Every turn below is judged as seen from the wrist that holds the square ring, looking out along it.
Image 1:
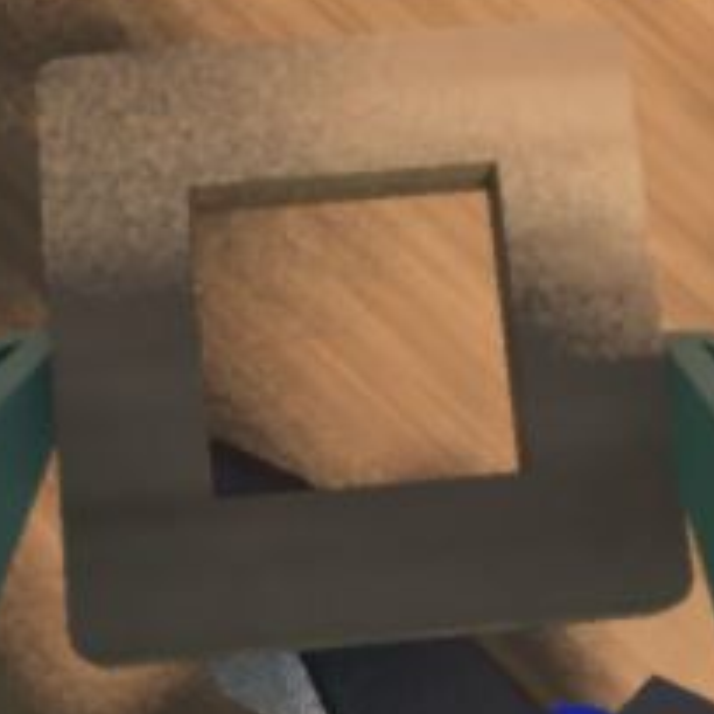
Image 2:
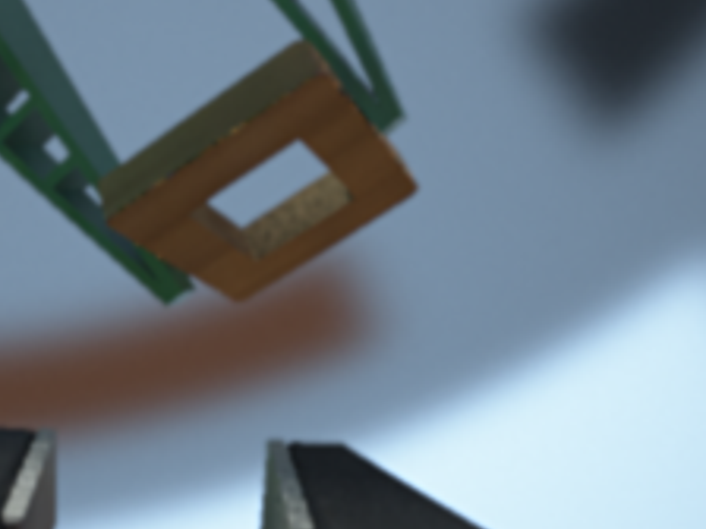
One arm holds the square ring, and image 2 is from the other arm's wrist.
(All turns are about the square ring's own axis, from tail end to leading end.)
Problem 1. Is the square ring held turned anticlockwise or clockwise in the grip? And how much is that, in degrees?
6 degrees anticlockwise
